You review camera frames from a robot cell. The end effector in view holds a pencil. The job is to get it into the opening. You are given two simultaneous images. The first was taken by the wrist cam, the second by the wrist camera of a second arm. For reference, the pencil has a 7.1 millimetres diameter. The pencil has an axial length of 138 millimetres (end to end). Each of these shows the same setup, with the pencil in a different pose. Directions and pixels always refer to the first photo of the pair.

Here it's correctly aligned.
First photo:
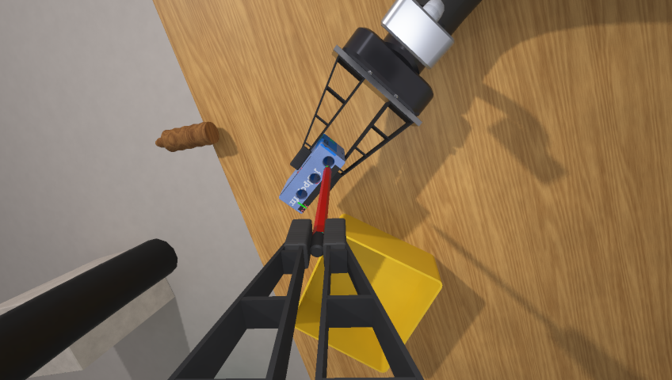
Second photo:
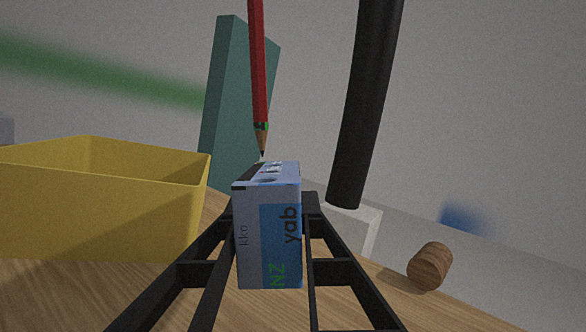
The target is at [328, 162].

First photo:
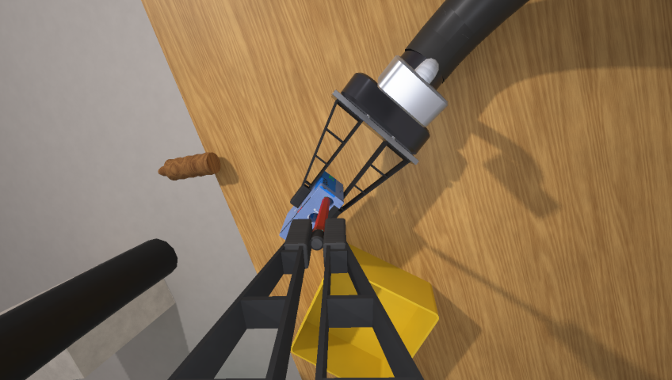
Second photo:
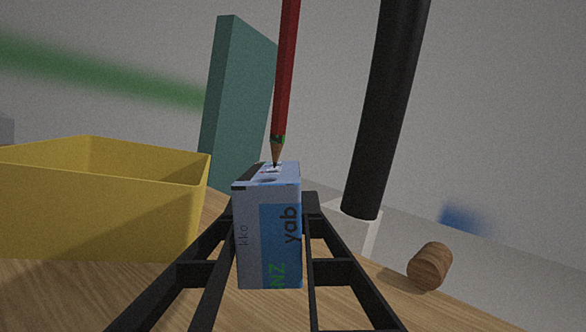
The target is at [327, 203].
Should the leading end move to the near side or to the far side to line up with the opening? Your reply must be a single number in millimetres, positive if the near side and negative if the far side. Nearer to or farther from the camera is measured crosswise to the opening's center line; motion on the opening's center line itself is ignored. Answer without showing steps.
-8.1
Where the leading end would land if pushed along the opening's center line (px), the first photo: [327, 195]

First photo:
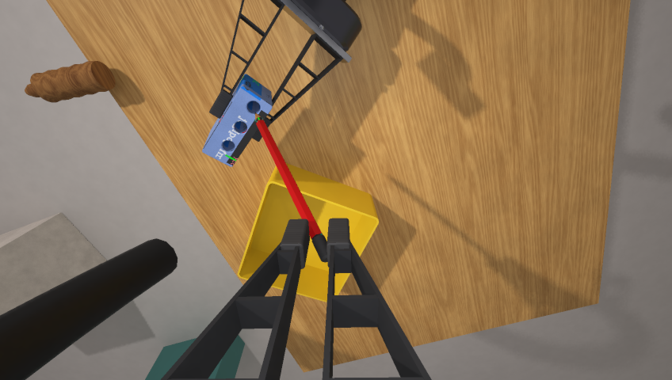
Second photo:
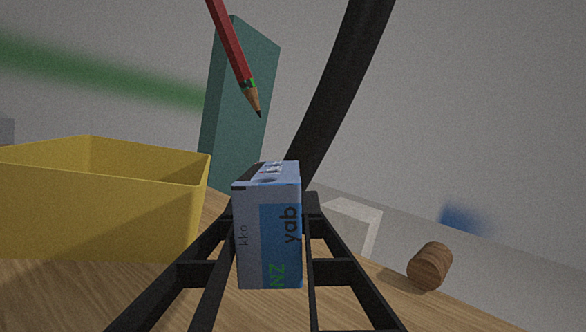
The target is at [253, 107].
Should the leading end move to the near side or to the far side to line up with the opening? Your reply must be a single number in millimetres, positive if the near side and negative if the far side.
-5.2
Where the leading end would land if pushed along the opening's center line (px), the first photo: [256, 102]
